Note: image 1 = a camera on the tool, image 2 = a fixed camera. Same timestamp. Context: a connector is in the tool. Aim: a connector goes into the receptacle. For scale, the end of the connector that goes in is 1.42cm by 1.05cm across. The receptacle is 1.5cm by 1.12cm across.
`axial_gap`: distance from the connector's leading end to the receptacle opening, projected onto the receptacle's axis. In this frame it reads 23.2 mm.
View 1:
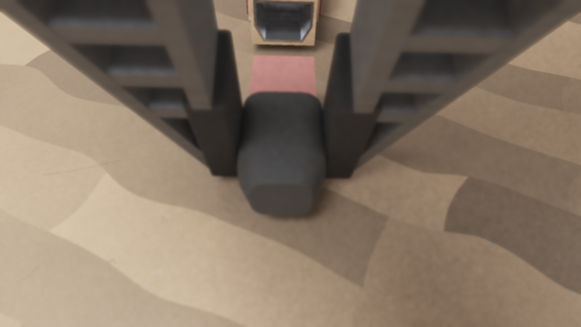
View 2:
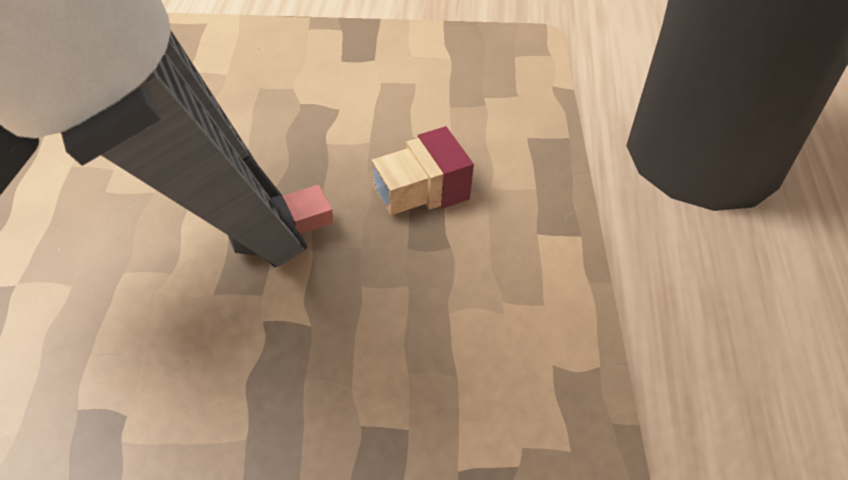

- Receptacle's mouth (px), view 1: [283, 22]
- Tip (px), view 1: [283, 73]
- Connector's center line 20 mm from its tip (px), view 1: [282, 130]
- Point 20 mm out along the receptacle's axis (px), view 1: [282, 65]
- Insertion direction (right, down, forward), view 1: [0.00, -0.75, 0.66]
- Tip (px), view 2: [326, 205]
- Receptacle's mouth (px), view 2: [381, 187]
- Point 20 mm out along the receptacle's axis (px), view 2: [334, 202]
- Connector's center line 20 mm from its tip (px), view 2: [277, 221]
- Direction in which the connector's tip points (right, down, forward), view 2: [0.90, -0.32, 0.30]
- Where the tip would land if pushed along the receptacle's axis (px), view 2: [381, 188]
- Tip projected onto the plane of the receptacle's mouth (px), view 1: [284, 22]

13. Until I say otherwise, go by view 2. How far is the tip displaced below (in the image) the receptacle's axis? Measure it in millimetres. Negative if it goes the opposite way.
0.2

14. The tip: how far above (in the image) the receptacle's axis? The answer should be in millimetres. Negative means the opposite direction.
-0.2
